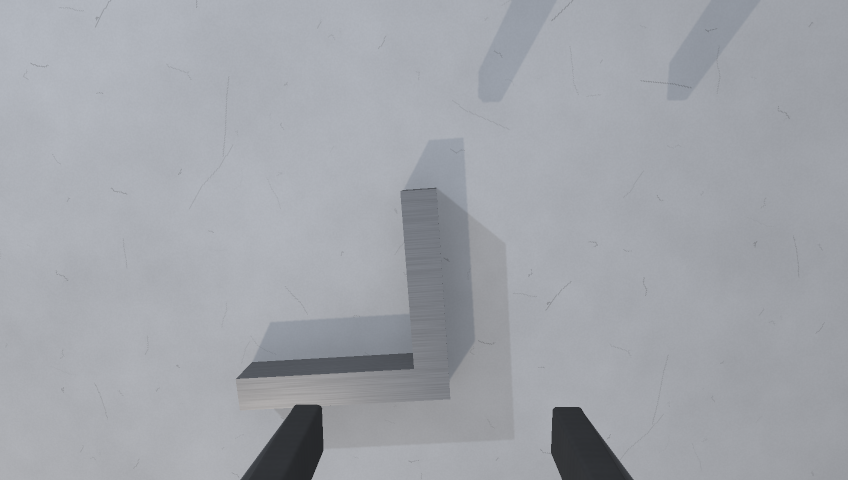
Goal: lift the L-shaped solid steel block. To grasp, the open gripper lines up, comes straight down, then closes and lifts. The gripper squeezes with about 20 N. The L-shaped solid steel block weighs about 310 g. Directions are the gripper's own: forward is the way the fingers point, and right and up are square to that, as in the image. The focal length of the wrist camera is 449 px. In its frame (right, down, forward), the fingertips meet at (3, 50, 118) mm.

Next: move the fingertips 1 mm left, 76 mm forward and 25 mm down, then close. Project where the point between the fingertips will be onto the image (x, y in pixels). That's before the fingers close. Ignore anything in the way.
(433, 386)

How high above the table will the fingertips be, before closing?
8 mm

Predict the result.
A finger hits the L-shaped solid steel block on the way in.

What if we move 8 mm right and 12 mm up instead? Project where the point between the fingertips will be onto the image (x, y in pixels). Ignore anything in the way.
(466, 385)

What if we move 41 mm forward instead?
(435, 364)

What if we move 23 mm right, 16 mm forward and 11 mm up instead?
(516, 365)

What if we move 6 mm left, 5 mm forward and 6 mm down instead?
(415, 438)
